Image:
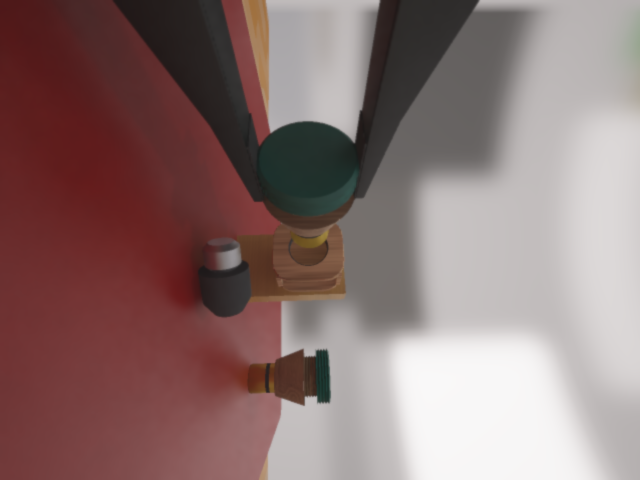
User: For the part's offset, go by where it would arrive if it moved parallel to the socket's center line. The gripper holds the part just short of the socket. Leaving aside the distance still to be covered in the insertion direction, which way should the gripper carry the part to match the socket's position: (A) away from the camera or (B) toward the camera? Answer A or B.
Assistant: B
